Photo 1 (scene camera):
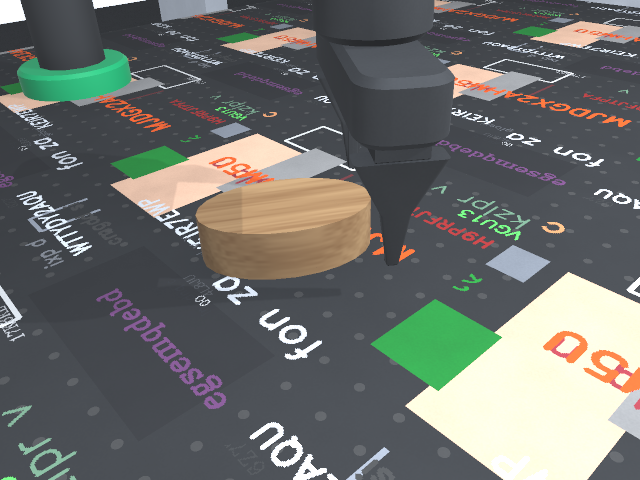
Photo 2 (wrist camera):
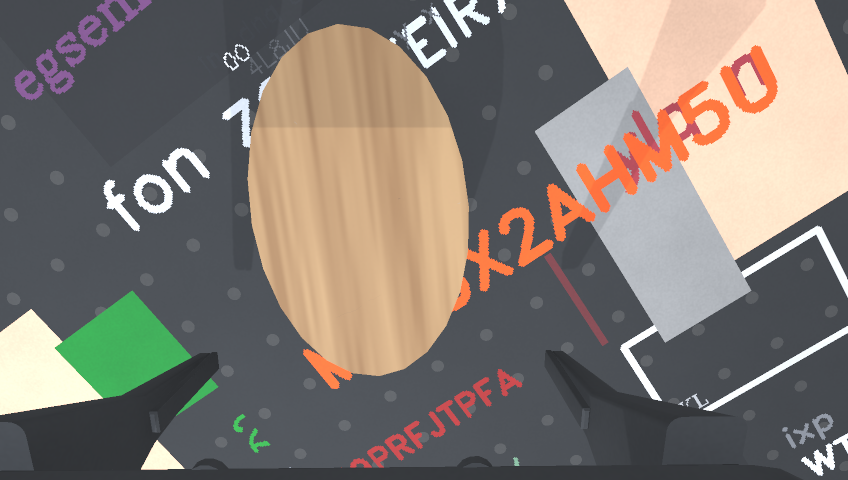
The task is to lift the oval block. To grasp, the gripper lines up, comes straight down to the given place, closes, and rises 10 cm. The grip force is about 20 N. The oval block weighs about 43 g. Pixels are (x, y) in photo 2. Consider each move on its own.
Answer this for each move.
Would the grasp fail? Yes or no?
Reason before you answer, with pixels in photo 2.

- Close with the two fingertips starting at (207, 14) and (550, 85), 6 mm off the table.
Way in: clear.
The fingers overlap it by 18 mm from their tips.
They meet a corner or a slope.
That's too steep for friction to hold.
Answer: Yes

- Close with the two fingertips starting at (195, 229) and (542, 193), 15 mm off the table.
Way in: clear.
The fingers overlap it by 9 mm from their tips.
Width at the pads: 48 mm
Once gripped, the pads press on it head-on.
Weight: about 43 g
Center of mass: (366, 208), 1 mm horizontally from the middle of where it's gripped
The pads can hold that.
Answer: No
